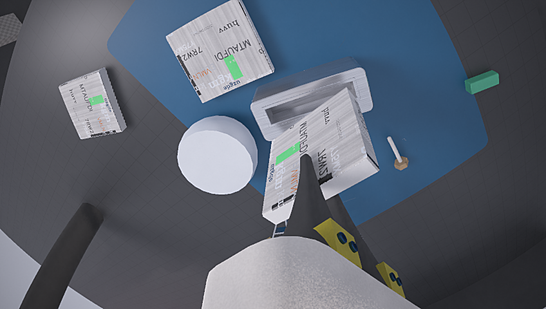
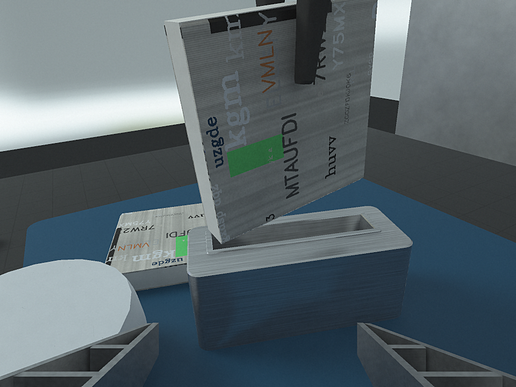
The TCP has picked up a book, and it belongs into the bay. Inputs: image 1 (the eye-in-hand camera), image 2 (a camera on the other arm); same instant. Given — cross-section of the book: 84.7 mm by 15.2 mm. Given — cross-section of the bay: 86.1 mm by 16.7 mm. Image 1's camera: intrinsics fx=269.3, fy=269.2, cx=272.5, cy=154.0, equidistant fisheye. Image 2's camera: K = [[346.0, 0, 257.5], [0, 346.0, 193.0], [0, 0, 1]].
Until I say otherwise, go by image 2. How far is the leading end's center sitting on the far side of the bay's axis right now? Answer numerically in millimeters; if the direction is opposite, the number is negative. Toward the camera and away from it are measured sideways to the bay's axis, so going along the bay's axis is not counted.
-7.4

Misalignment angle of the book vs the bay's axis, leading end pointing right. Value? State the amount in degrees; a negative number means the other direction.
2.1

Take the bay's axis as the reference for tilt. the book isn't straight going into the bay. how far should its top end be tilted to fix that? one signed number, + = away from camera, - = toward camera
+7.5°

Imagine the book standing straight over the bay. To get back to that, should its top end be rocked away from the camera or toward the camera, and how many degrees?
Away from the camera, 7.5 degrees.

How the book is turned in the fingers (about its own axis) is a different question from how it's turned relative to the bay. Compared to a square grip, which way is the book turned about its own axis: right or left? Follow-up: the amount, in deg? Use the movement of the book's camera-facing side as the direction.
0.1° left

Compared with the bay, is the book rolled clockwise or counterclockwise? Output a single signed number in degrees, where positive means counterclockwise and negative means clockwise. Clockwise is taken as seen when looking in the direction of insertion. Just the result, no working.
22.3

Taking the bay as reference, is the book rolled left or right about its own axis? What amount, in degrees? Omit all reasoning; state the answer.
22.3° right

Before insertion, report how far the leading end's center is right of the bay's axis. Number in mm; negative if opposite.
-0.5
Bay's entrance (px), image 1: (311, 103)
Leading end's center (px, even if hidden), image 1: (312, 120)
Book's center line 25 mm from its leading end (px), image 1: (313, 137)
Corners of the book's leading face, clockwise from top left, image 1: (273, 140), (346, 87), (355, 98), (282, 148)
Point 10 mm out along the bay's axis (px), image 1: (311, 107)
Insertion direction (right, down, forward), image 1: [0.06, -0.55, 0.83]
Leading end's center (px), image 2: (290, 202)
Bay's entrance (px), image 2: (292, 230)
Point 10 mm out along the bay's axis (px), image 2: (291, 213)
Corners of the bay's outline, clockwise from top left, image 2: (211, 232), (360, 213), (374, 227), (212, 249)
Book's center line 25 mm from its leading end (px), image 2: (288, 156)
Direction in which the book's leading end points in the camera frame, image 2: [0.09, 0.84, 0.53]
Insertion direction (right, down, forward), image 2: [0.04, 0.91, 0.42]
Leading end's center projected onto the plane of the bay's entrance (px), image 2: (291, 237)
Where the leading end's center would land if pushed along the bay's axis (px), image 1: (311, 110)
